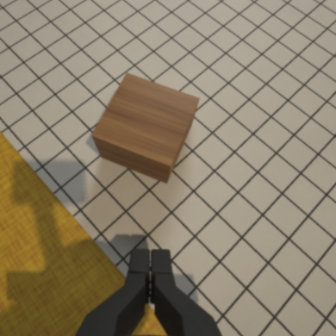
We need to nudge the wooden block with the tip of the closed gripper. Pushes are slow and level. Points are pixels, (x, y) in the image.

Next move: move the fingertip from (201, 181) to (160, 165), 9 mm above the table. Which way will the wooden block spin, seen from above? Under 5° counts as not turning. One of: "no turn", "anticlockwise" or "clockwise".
clockwise
